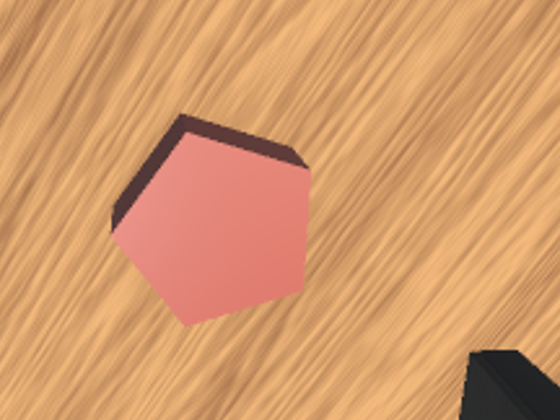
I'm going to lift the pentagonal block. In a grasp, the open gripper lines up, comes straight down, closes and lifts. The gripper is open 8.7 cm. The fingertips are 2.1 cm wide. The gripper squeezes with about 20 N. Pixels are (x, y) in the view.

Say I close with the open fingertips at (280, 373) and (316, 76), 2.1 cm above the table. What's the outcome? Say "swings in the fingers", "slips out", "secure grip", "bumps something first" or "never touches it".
secure grip
